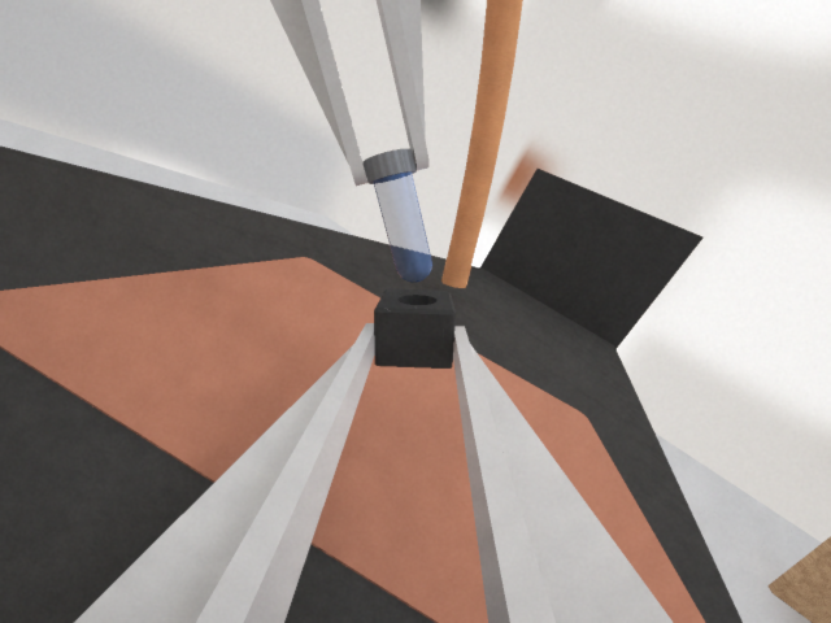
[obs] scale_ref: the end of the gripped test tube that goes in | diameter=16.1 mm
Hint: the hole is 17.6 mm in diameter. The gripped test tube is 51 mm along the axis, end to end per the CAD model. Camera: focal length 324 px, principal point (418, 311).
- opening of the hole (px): (417, 299)
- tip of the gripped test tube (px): (418, 281)
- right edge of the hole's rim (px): (437, 300)
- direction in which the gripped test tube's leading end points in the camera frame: [0.23, 0.93, 0.29]
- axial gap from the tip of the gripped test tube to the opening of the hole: 8.6 mm
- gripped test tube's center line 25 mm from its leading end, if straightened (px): (419, 222)

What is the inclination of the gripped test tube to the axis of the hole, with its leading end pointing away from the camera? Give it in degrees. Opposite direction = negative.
0

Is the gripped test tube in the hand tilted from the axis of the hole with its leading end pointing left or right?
right

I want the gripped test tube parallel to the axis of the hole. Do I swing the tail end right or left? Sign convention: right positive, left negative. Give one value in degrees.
15

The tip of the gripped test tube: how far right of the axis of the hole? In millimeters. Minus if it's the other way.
0.0

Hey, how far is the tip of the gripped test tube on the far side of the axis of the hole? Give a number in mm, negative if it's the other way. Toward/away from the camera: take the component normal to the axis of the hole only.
-0.3

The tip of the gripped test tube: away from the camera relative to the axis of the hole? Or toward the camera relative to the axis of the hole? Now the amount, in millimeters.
0.3 mm toward
